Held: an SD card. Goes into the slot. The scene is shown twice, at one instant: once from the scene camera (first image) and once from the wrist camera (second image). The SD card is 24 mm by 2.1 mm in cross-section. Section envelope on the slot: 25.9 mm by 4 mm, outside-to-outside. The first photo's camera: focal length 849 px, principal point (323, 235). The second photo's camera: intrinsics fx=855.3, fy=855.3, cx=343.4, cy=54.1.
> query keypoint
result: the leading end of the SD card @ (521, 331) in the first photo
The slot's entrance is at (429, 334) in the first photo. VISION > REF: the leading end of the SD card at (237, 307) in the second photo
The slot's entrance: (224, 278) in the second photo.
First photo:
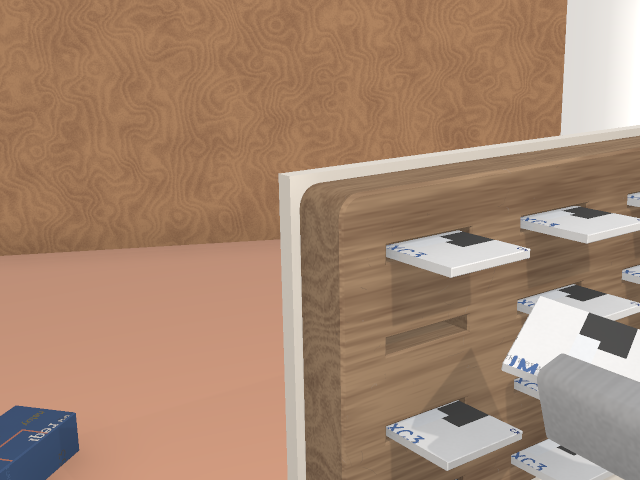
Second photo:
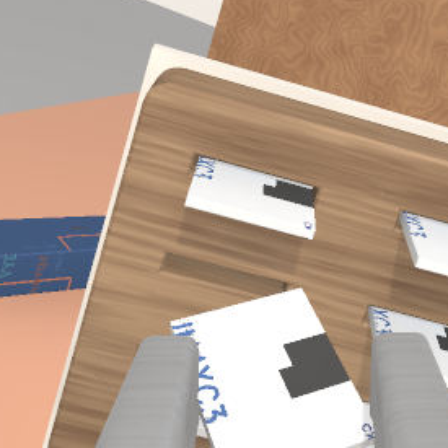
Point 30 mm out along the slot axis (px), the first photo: (527, 375)
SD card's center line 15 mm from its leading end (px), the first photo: (591, 356)
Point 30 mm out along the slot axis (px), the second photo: (212, 357)
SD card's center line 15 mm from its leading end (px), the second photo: (266, 374)
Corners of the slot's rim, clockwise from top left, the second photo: (166, 254), (287, 285), (282, 302), (161, 271)
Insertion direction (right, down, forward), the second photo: [-0.06, -0.20, 0.98]
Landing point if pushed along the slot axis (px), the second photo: (245, 245)
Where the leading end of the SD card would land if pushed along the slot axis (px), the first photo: (436, 300)
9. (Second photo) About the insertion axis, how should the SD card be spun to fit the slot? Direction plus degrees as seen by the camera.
CW 16°
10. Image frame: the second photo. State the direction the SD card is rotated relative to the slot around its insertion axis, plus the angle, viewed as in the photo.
counterclockwise, 16°
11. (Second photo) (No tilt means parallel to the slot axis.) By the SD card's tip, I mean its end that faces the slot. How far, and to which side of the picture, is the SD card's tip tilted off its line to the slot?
24° to the left
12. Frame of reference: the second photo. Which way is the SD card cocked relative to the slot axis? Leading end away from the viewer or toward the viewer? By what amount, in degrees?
18 degrees toward
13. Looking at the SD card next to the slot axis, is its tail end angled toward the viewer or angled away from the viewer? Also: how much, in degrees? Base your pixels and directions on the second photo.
18 degrees away
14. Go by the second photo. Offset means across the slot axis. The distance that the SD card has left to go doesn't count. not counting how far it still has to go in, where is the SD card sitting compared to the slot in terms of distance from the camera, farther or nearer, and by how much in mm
nearer, 7.7 mm
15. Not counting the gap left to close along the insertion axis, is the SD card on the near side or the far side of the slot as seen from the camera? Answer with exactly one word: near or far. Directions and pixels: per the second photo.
near
